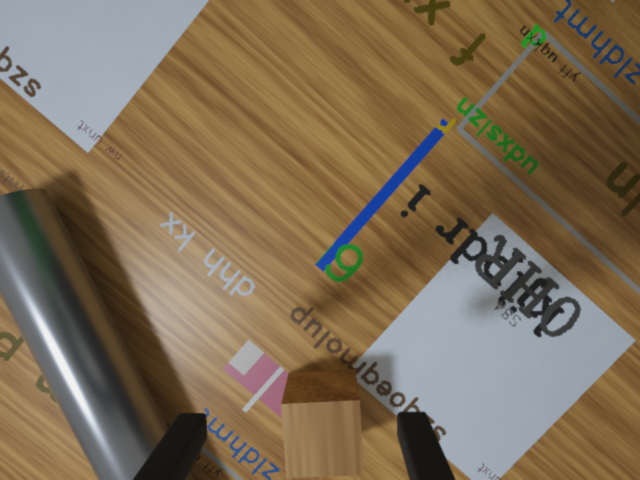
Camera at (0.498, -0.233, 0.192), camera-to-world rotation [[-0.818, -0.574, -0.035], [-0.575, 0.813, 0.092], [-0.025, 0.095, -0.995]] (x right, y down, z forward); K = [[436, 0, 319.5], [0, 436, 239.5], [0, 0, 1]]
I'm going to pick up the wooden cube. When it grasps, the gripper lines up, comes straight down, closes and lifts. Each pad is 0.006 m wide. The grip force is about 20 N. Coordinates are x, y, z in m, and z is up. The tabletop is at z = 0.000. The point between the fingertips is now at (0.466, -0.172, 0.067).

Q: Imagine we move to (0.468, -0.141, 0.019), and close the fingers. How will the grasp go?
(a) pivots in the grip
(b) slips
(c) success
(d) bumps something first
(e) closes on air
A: d

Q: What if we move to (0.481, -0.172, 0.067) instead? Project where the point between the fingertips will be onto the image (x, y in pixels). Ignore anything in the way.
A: (259, 396)

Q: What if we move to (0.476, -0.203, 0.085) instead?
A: (334, 346)

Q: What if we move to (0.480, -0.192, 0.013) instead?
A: (308, 304)
